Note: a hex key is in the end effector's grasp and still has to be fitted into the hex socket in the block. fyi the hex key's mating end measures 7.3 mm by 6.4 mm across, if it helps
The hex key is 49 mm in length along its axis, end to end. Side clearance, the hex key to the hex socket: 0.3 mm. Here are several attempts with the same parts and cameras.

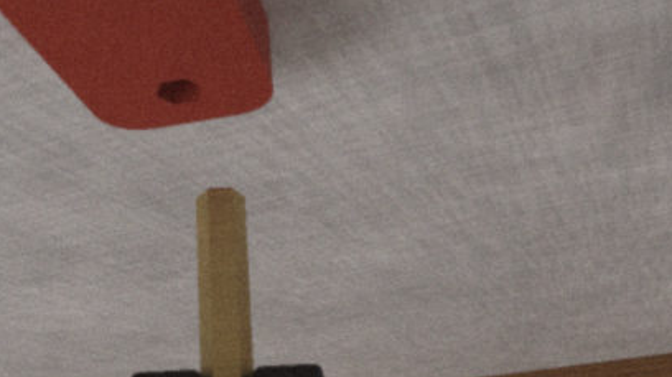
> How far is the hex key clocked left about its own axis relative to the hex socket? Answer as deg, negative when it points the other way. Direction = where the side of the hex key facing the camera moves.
-15
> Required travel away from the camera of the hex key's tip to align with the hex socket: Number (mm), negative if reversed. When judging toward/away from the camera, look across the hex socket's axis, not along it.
-0.6
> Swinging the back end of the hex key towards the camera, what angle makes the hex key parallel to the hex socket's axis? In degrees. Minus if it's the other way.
-1

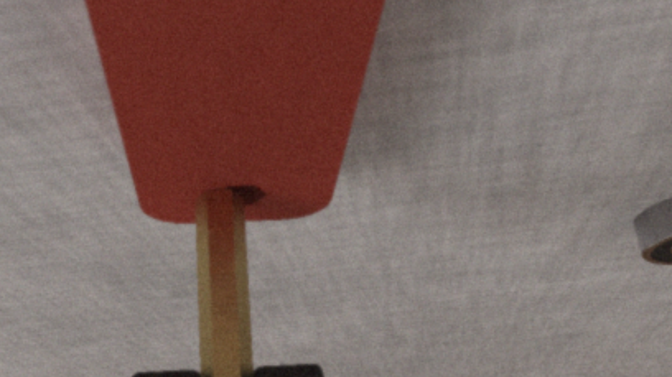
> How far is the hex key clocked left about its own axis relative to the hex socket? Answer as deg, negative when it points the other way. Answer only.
0
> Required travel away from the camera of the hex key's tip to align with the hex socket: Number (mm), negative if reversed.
0.3
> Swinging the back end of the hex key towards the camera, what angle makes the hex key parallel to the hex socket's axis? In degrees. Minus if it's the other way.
0

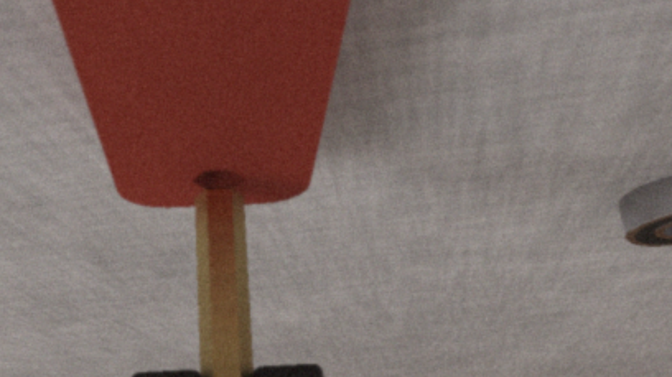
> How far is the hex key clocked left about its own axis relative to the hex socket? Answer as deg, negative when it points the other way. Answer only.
0
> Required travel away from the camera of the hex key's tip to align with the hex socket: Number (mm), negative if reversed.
0.0
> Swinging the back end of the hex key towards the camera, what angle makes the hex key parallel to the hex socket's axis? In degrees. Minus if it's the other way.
0

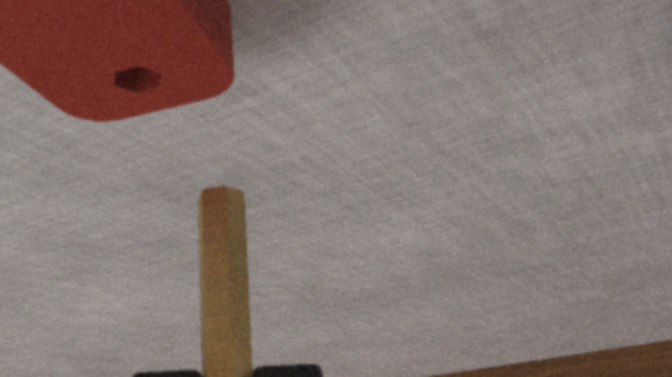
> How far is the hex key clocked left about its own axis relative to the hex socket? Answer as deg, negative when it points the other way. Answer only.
-4
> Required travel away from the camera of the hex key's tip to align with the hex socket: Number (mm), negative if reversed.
-2.2
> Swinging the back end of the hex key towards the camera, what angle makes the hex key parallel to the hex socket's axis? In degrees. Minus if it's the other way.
0

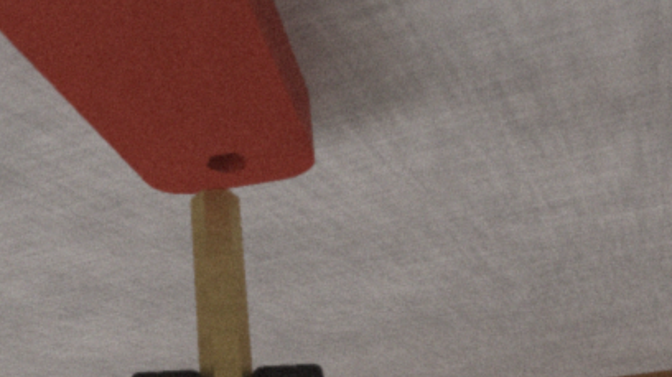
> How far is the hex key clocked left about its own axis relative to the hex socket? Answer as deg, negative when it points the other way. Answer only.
-19
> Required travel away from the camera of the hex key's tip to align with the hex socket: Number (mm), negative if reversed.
10.5
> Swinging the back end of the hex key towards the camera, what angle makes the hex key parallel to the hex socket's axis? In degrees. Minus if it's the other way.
-1

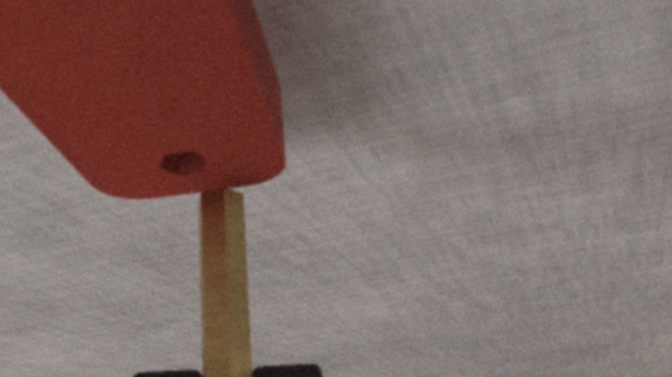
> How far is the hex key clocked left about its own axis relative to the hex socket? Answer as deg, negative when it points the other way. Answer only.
9
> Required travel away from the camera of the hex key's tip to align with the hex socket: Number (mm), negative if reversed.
-6.3
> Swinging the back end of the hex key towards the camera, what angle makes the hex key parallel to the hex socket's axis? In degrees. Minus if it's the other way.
0

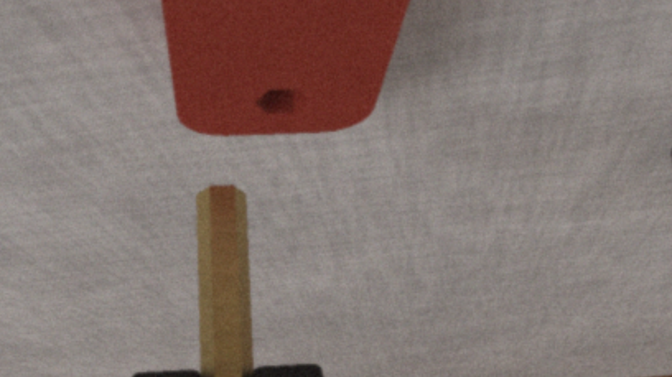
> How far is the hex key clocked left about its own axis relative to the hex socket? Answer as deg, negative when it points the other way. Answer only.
-3
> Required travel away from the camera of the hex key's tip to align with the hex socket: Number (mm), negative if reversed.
-5.2
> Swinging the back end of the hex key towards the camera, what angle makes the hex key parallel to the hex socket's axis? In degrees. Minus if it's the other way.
3

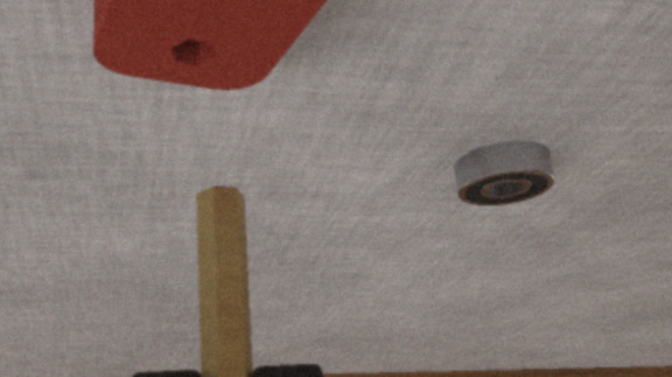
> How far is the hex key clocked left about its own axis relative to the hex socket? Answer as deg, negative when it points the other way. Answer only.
7
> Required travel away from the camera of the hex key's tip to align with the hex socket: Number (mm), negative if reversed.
2.0
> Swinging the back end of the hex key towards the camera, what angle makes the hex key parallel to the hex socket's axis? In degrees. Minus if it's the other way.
0
